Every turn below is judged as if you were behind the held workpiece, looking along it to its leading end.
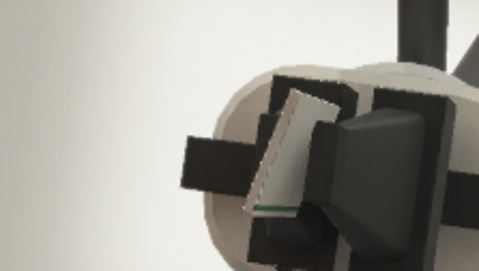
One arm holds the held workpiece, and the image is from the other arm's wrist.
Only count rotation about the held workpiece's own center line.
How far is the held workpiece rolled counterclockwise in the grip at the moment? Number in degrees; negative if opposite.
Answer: +15.5
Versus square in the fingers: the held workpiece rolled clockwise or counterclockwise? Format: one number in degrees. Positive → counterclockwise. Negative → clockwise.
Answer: +15.5
